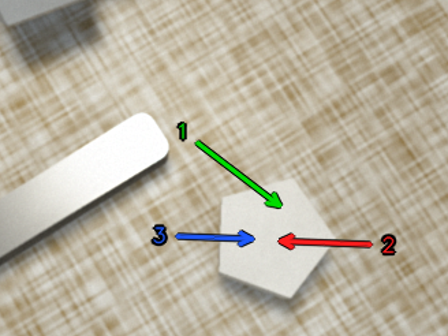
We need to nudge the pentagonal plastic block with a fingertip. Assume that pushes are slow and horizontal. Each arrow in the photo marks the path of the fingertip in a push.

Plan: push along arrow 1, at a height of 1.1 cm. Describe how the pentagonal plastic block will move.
It slides, and turns clockwise by about 20° (seen from above).
